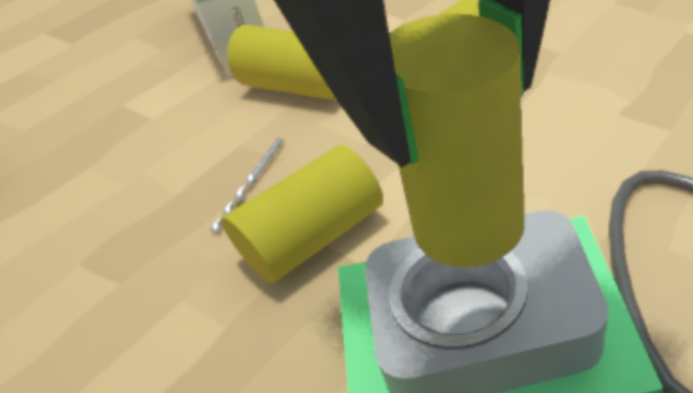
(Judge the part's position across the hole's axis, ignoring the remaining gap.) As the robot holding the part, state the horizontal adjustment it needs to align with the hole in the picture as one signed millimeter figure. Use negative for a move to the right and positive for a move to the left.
+5.9 mm
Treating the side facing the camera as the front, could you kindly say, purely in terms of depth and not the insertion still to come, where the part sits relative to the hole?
In front of it
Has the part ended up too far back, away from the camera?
No
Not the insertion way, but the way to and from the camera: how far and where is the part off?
1.5 mm too close to the camera
